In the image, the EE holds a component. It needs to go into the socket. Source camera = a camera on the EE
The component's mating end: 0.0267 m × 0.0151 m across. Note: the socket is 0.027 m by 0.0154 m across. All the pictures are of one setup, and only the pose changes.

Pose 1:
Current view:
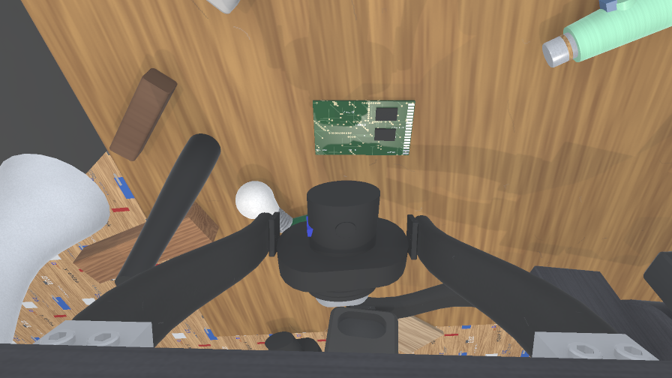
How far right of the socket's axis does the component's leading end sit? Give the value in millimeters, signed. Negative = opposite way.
-11
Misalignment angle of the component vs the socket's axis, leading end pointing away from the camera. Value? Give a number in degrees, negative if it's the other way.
0
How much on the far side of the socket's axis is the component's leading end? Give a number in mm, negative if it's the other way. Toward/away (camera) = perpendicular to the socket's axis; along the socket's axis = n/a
-2
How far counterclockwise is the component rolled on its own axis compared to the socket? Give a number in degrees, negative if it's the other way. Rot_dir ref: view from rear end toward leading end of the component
+13
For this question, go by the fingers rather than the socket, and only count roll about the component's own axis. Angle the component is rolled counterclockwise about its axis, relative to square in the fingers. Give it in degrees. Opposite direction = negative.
+7
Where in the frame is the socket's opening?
[361, 324]

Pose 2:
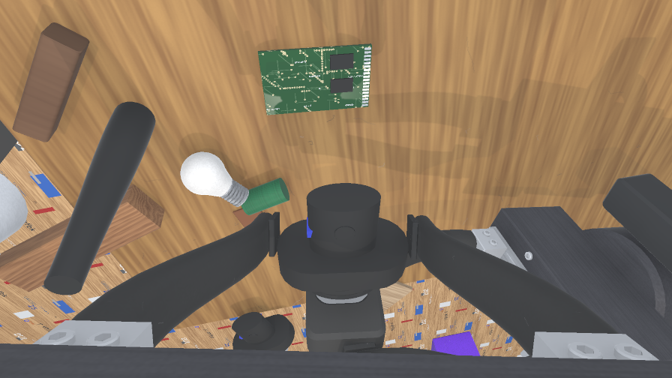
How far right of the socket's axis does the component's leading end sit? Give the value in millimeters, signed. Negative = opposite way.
0
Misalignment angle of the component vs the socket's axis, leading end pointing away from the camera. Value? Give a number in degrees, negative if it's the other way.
0
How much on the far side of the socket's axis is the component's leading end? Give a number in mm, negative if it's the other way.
0
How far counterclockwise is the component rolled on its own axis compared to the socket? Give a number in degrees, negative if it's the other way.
0
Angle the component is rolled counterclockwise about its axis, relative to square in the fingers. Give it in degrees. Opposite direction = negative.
+5
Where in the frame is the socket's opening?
[341, 290]

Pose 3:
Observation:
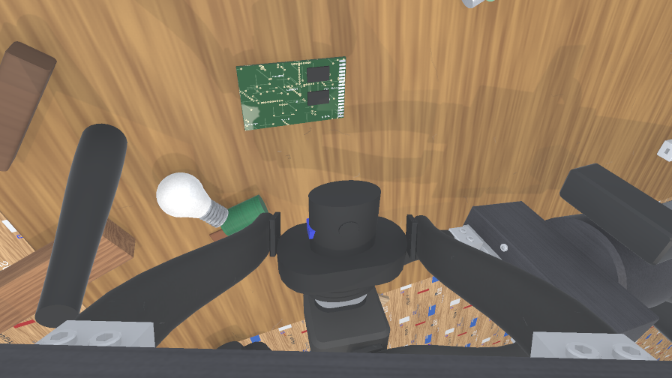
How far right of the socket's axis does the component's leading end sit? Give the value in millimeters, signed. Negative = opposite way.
0
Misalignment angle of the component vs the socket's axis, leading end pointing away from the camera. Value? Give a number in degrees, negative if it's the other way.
0
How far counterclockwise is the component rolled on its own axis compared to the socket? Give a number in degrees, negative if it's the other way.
0
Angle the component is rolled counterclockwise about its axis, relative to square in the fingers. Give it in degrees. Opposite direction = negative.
+14
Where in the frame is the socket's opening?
[340, 297]

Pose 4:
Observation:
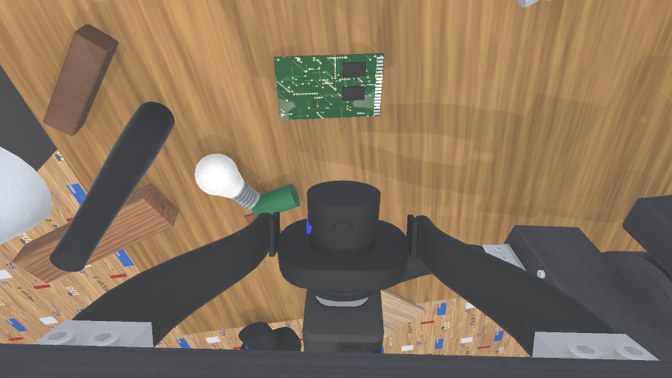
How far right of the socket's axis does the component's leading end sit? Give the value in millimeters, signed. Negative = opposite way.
0
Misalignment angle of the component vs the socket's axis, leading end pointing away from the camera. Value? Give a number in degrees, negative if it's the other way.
0
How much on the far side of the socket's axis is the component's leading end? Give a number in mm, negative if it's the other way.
0
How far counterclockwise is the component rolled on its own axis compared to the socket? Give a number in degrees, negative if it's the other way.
0
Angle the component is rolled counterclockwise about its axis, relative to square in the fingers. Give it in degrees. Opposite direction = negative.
0
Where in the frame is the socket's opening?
[341, 294]

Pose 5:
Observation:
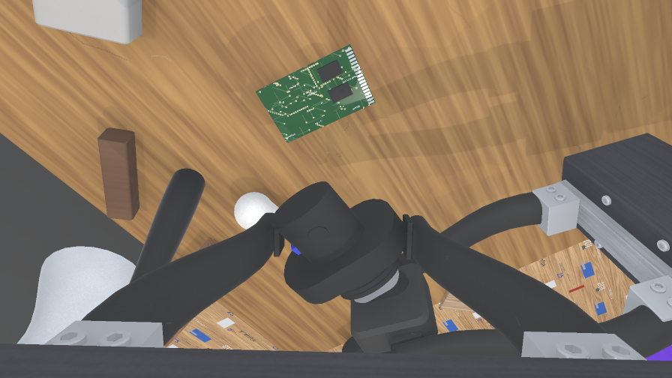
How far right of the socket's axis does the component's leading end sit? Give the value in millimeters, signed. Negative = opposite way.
-2
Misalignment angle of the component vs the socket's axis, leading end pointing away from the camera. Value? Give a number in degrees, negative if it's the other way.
+1
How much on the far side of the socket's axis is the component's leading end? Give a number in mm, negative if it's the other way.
+1
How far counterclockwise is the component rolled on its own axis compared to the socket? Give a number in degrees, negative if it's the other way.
+10
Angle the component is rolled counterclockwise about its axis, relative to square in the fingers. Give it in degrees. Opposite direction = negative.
+12
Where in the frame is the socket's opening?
[382, 286]

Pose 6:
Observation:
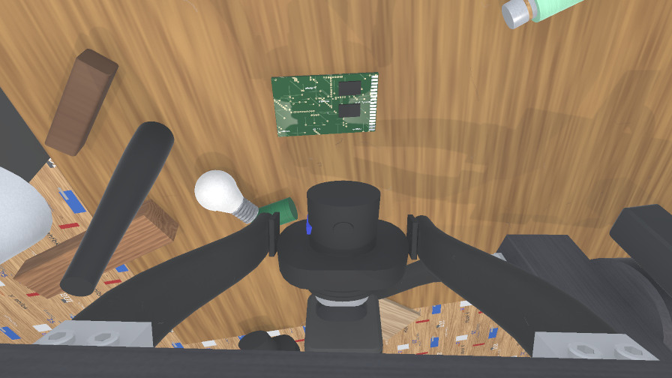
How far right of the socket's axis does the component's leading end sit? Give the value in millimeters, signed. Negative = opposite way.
0
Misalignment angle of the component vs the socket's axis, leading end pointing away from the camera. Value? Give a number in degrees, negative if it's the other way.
0
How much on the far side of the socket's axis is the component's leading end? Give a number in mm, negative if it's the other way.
0
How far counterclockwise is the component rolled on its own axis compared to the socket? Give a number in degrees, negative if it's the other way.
0
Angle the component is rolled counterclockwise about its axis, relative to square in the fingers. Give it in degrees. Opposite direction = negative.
+1
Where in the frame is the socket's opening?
[341, 308]

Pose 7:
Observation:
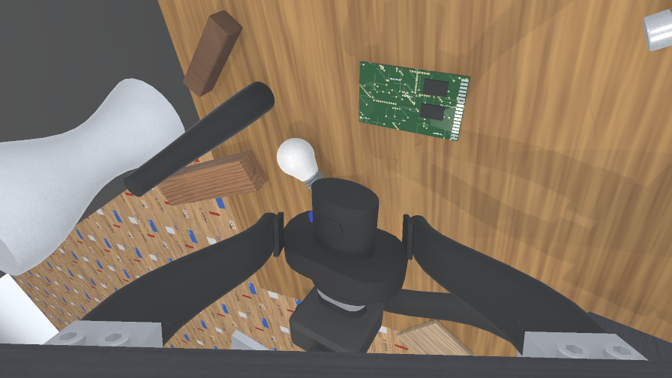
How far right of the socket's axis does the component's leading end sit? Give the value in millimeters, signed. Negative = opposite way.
0
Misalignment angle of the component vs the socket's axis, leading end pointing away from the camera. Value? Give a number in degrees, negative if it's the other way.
0
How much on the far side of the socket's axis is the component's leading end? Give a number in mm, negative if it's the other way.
0
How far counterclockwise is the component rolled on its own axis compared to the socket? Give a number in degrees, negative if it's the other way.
0
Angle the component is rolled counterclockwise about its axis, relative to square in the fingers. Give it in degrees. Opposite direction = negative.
-29
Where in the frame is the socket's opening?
[342, 300]

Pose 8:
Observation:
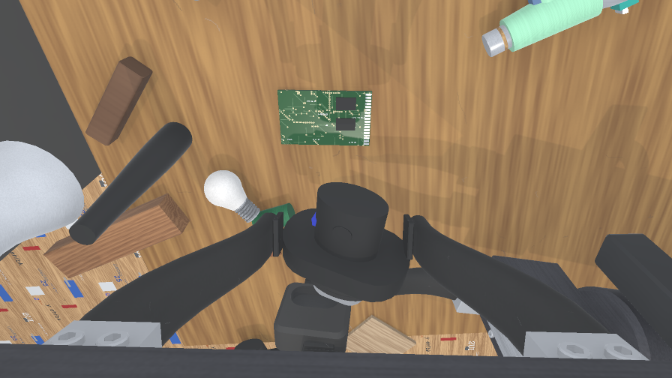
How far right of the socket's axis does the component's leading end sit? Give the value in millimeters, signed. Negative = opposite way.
+12
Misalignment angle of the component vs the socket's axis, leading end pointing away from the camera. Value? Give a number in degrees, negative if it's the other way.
+13
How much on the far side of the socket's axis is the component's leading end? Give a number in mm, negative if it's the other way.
-11
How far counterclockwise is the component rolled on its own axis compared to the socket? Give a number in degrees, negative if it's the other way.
-13
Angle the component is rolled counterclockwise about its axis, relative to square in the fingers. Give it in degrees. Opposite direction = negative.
-20
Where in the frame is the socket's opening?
[315, 296]
